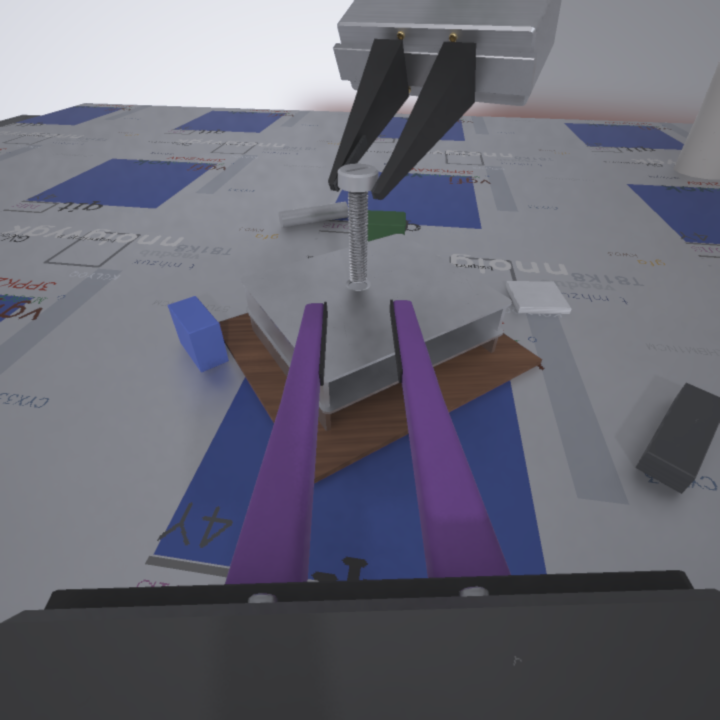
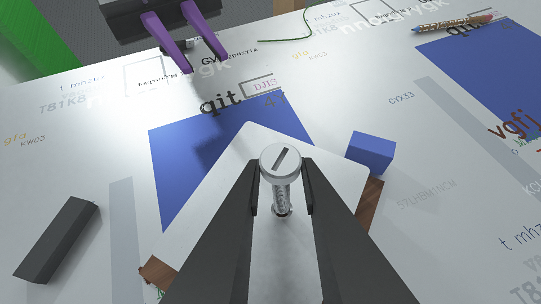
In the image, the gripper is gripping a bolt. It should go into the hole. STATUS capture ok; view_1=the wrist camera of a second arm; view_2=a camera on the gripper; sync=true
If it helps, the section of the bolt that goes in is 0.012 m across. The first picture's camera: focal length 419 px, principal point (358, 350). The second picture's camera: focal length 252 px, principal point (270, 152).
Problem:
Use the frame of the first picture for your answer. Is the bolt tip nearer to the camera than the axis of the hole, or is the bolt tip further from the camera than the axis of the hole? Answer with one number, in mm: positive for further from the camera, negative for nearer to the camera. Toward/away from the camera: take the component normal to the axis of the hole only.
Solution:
0.0

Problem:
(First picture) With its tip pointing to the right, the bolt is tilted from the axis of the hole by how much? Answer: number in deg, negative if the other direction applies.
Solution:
0
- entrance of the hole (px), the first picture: (358, 284)
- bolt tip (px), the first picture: (358, 279)
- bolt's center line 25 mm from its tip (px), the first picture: (358, 244)
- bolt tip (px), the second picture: (281, 206)
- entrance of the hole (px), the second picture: (281, 208)
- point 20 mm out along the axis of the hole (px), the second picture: (281, 198)
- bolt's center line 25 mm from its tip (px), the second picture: (281, 193)
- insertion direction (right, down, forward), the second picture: [0.05, 0.54, 0.84]
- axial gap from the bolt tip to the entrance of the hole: 3.9 mm
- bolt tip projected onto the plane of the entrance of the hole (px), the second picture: (281, 208)
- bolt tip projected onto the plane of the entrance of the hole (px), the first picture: (358, 284)
